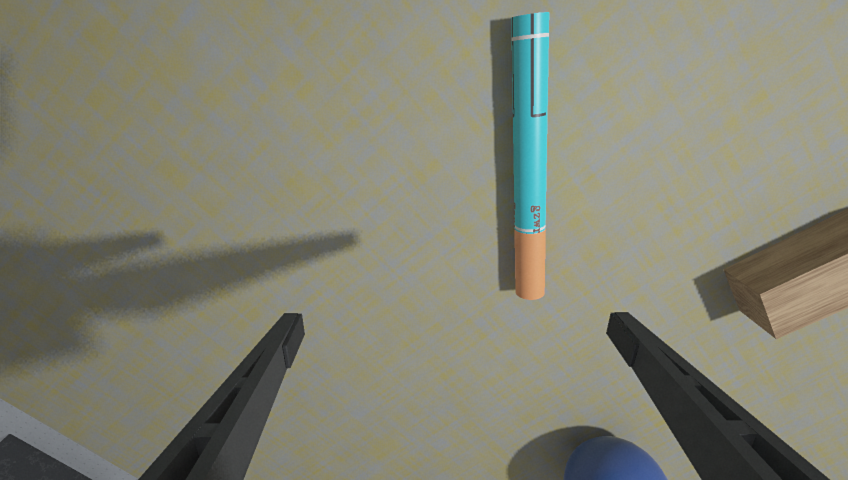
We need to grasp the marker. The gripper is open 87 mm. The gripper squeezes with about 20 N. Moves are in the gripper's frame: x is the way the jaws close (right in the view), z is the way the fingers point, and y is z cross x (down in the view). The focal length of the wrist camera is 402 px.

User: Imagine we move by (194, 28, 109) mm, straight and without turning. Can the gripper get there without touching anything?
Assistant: No.

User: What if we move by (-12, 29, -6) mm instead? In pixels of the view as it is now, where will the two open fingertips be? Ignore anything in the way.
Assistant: (271, 417) and (560, 415)

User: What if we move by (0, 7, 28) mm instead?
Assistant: (327, 292) and (570, 292)
